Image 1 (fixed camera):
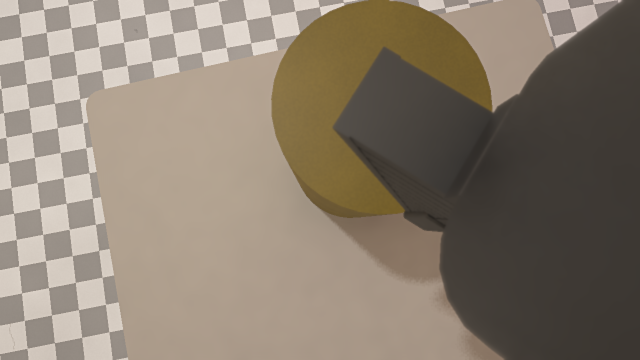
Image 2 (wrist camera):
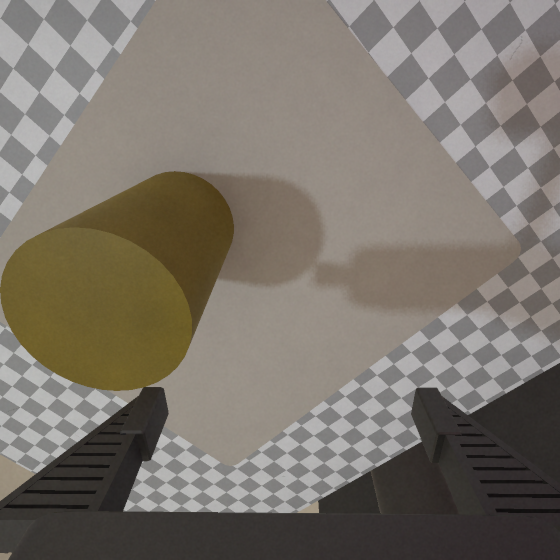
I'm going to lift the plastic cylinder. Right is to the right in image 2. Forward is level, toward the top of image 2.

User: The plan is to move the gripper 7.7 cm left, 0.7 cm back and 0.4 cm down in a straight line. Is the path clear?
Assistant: Yes
